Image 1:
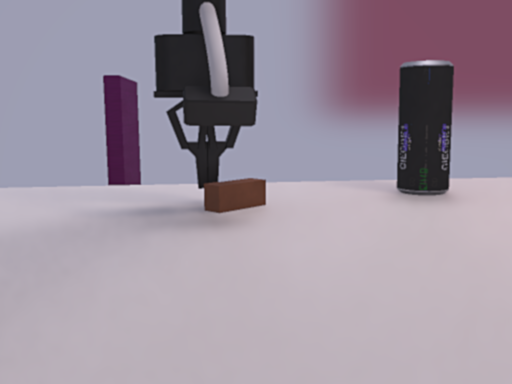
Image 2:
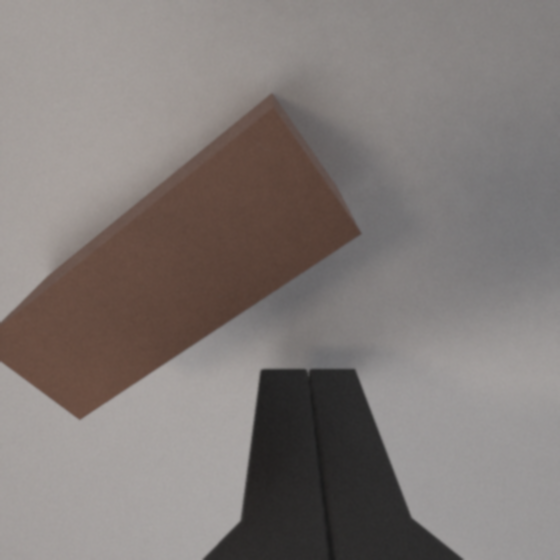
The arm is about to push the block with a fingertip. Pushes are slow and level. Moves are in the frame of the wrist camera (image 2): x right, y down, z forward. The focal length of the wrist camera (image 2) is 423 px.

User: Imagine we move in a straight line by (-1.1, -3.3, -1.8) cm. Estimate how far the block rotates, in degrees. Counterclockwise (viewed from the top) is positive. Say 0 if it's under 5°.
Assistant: 36

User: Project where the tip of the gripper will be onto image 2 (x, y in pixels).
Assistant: (246, 234)

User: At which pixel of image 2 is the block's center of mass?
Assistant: (174, 258)
